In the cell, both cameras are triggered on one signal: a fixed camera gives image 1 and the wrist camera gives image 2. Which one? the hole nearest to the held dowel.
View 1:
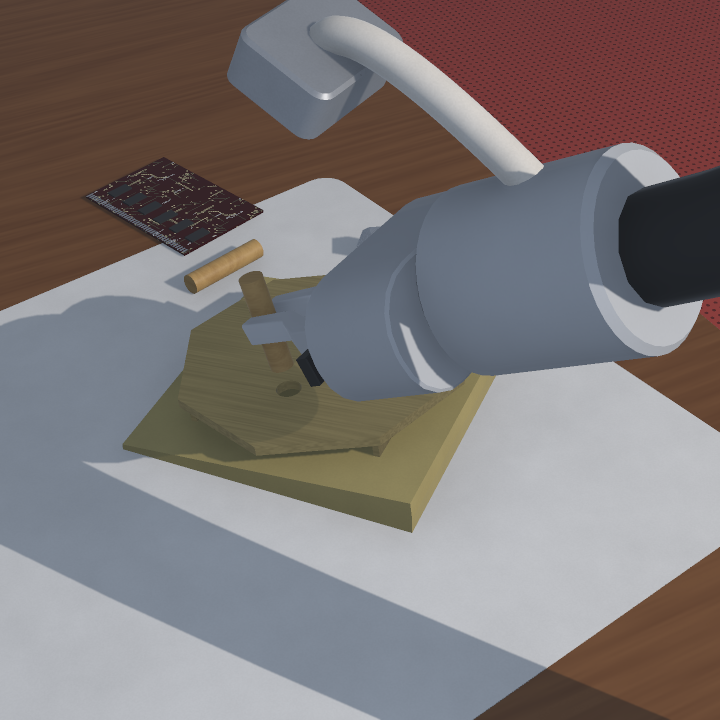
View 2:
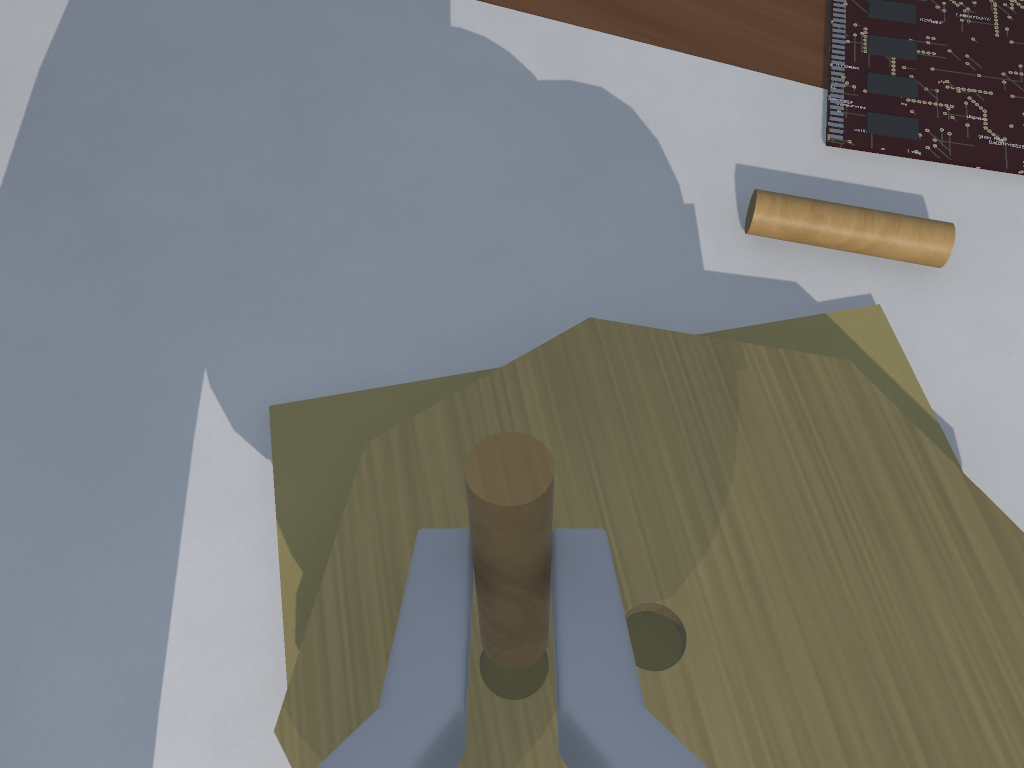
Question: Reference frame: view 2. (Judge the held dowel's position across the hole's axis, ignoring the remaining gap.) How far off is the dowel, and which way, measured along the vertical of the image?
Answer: 1.4 mm toward the top

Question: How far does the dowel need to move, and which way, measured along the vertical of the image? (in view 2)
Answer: 1.4 mm toward the bottom

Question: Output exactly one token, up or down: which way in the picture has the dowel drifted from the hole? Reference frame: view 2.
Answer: up

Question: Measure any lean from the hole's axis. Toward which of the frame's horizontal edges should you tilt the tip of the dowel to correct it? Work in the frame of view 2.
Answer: Toward the top edge

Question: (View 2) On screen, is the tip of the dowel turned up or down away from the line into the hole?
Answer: down
